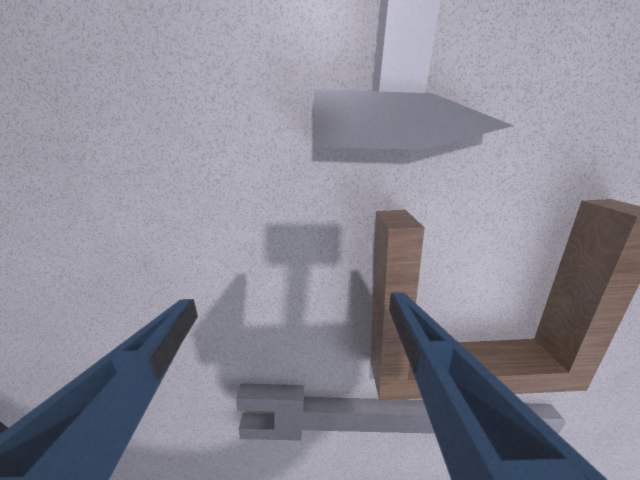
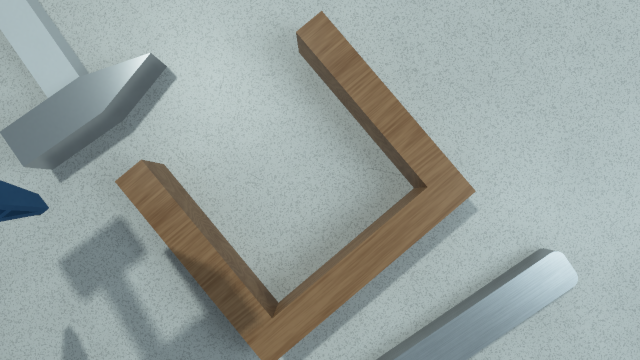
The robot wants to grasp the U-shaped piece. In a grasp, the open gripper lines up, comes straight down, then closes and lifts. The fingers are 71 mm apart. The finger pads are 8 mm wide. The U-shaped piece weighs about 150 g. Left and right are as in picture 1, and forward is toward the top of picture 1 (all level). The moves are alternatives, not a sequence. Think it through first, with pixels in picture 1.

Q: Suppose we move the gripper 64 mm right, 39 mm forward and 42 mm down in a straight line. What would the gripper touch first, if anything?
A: Path of the gripper's tip: [293, 304] to [436, 176]
Height above the table: 89 mm to 47 mm
Nothing is in the way.
Answer: Nothing

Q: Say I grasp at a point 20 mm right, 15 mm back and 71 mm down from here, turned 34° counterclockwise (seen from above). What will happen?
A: Open fingertips: [290, 283] and [383, 224]
Their height above the table: 18 mm
Way in: a finger hits the U-shaped piece at [393, 239].
Answer: A finger hits the U-shaped piece on the way in.

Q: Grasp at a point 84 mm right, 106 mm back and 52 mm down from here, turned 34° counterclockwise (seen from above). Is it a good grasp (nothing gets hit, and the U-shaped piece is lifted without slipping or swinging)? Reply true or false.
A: Open fingertips: [380, 402] and [470, 360]
Their height above the table: 37 mm
Way in: clear.
Between the pads: nothing. They close 3 mm short of it.
Answer: false

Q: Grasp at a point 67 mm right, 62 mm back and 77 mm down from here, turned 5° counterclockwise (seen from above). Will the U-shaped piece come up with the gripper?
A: Open fingertips: [348, 314] and [446, 303]
Their height above the table: 11 mm
Way in: clear.
The fingers overlap it by 22 mm from their tips.
Width at the pads: 19 mm
Once gripped, the pads press on it head-on.
Weight: about 150 g
Center of mass: [483, 325], 68 mm horizontally from the middle of where it's gripped
The pads can hold that.
Answer: Yes

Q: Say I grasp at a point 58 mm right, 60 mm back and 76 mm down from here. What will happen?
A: Open fingertips: [336, 309] and [435, 306]
Their height above the table: 13 mm
Way in: clear.
The fingers overlap it by 20 mm from their tips.
Width at the pads: 19 mm
Once gripped, the pads press on it head-on.
Weight: about 150 g
Center of mass: [483, 325], 70 mm horizontally from the middle of where it's gripped
The pads can hold that.
Answer: It's held firmly, and lifts cleanly.

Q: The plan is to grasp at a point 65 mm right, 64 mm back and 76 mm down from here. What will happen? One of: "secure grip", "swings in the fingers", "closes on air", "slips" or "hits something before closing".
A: Open fingertips: [345, 313] and [443, 310]
Their height above the table: 13 mm
Way in: clear.
The fingers overlap it by 21 mm from their tips.
Width at the pads: 19 mm
Once gripped, the pads press on it head-on.
Weight: about 150 g
Center of mass: [483, 325], 67 mm horizontally from the middle of where it's gripped
The pads can hold that.
Answer: secure grip

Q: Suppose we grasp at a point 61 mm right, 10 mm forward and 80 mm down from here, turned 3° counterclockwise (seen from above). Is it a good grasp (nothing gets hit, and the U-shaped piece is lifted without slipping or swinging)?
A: Open fingertips: [343, 216] and [456, 208]
Their height above the table: 9 mm
Way in: clear.
The fingers overlap it by 25 mm from their tips.
Width at the pads: 19 mm
Once gripped, the pads press on it head-on.
Weight: about 150 g
Center of mass: [483, 325], 109 mm horizontally from the middle of where it's gripped
The pads can hold that.
Answer: Yes.

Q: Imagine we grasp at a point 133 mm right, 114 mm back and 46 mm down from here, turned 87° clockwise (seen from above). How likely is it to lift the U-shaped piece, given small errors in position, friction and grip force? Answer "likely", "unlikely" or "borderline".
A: Open fingertips: [504, 360] and [487, 430]
Their height above the table: 43 mm
Way in: clear.
Between the pads: nothing. They close 10 mm short of it.
Answer: unlikely
